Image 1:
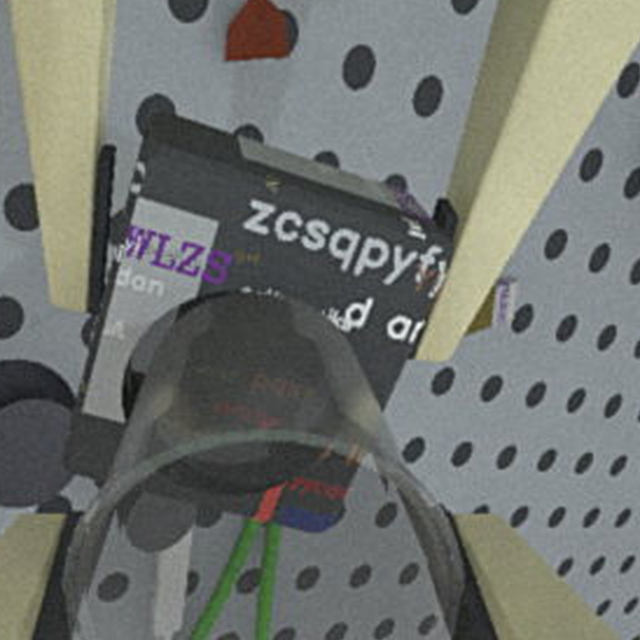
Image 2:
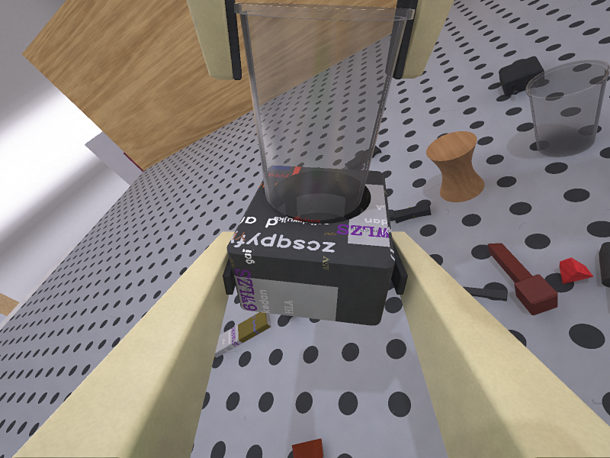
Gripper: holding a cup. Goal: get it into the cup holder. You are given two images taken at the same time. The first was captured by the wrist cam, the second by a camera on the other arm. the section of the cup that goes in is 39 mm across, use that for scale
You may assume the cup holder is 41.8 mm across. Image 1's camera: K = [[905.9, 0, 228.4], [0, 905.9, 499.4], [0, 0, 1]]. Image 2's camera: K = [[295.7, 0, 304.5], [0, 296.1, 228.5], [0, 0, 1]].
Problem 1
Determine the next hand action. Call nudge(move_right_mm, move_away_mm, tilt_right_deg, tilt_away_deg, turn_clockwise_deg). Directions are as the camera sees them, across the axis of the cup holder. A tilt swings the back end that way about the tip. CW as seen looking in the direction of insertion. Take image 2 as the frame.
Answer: nudge(2.9, 2.6, -2, 0, 0)
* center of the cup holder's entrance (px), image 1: (234, 399)
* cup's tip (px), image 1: (253, 395)
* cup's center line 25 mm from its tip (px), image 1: (256, 463)
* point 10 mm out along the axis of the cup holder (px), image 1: (237, 424)
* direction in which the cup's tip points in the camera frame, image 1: [0.00, -0.53, 0.85]
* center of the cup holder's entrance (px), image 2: (320, 193)
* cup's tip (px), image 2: (313, 192)
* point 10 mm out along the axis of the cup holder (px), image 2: (321, 172)
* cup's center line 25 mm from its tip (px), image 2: (316, 131)
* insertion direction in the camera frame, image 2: [0.02, 0.79, 0.62]
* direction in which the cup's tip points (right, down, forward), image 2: [-0.03, 0.79, 0.62]
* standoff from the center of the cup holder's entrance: 2.4 mm
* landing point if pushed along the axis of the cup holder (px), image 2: (313, 197)
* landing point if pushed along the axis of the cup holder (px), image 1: (252, 389)
